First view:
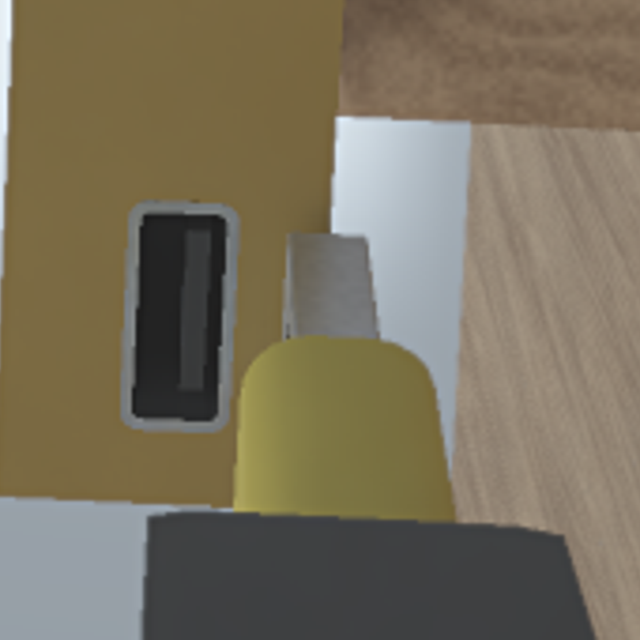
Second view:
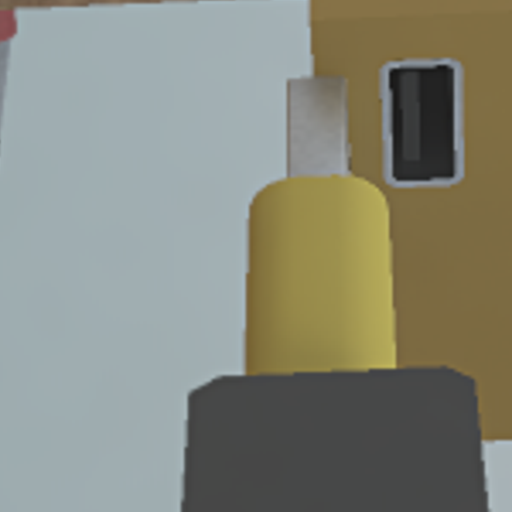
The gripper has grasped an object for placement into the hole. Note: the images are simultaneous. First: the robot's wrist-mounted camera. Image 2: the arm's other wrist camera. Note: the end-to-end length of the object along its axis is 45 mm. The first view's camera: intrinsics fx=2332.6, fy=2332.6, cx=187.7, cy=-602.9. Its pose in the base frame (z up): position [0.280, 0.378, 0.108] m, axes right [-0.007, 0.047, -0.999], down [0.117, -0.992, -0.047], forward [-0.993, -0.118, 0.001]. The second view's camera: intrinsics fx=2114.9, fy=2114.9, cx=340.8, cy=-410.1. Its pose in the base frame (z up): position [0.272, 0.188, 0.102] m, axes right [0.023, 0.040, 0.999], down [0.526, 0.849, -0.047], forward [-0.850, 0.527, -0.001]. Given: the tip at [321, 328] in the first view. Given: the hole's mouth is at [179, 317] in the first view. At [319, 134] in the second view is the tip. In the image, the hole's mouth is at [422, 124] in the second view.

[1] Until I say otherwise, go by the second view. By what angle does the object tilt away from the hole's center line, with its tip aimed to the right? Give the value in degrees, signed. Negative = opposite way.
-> 0

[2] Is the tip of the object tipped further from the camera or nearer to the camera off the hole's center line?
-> further

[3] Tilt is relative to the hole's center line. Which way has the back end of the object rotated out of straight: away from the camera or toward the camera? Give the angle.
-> Toward the camera, 4°

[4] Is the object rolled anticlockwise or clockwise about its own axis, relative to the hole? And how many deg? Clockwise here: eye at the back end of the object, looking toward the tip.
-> 0°

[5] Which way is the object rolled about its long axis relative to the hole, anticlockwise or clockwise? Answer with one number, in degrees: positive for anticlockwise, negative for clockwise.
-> 0

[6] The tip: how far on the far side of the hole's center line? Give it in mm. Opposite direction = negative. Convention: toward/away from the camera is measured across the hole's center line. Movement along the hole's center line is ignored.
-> 0.0

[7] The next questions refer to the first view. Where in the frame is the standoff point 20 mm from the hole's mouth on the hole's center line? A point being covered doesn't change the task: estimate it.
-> [175, 527]

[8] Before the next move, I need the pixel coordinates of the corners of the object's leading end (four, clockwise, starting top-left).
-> [287, 229], [367, 233], [354, 425], [276, 421]

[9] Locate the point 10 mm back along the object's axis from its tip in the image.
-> [331, 438]

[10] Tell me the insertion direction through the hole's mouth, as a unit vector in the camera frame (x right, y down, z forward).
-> [0.01, -0.12, 0.99]

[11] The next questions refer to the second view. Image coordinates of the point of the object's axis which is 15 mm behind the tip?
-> [321, 279]

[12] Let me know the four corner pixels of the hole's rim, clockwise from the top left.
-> [389, 67], [453, 64], [455, 178], [393, 181]

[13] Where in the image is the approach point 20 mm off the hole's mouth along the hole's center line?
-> [438, 335]

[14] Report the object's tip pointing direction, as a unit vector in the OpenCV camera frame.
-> [-0.02, -0.46, 0.89]

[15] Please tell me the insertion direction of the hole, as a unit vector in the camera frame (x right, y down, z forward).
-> [-0.02, -0.53, 0.85]

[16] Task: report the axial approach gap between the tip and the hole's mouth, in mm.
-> 0.6 mm

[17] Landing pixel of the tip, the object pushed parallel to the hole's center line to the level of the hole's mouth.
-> [319, 129]

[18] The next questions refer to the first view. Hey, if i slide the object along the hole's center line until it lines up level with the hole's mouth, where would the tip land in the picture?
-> [321, 322]

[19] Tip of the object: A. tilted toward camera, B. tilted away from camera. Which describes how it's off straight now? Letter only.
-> A

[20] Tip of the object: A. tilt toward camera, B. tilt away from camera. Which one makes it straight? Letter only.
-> B
